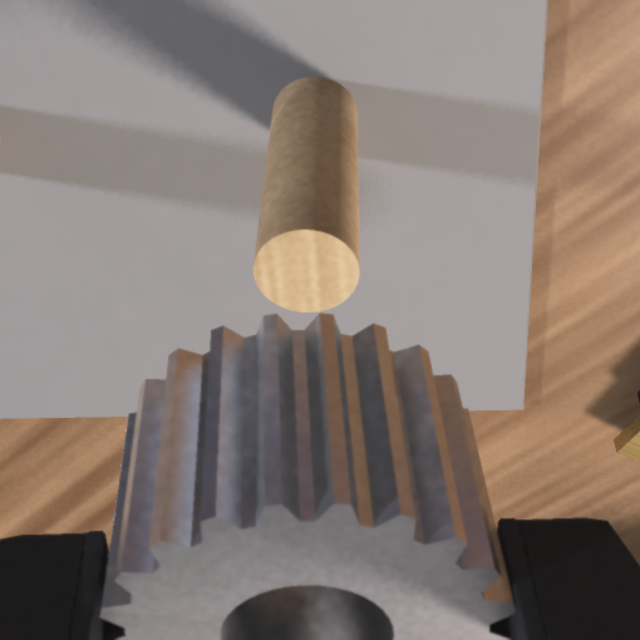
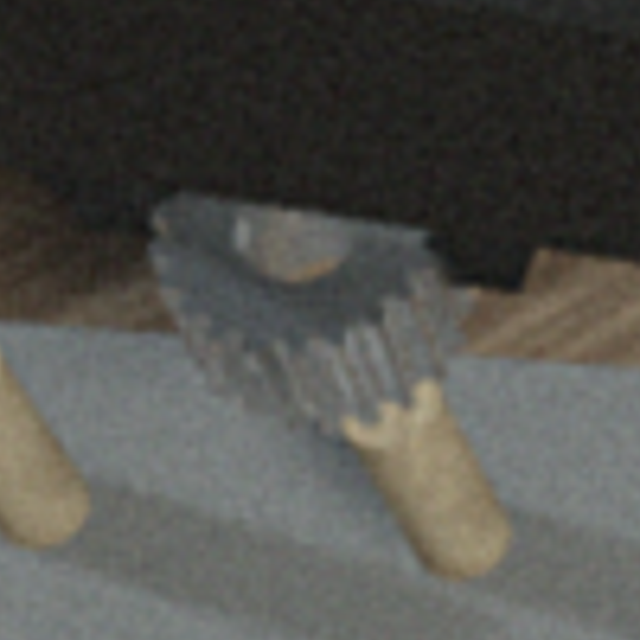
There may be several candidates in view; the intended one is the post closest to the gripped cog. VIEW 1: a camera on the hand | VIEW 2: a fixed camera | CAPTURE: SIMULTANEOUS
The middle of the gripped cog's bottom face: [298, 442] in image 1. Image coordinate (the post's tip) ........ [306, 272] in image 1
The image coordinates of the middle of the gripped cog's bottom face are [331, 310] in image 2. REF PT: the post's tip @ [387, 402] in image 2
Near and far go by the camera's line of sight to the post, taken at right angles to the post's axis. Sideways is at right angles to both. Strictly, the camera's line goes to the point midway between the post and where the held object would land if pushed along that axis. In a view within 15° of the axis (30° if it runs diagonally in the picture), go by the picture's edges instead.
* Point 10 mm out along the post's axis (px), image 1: [302, 335]
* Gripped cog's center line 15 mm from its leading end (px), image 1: [304, 590]
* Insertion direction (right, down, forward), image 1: [0.08, -0.56, 0.82]
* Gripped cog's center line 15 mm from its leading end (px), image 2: [304, 244]
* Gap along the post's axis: 23.3 mm
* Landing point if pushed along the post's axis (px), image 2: [386, 408]
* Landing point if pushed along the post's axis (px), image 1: [306, 278]
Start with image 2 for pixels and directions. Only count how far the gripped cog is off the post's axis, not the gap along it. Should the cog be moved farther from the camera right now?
Yes
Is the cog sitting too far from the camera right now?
No
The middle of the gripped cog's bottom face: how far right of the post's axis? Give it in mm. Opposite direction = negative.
-0.5
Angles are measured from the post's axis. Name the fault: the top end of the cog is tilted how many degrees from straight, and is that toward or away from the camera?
3 degrees toward the camera
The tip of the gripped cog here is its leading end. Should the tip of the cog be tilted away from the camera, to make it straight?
No
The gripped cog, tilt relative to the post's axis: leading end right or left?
Left
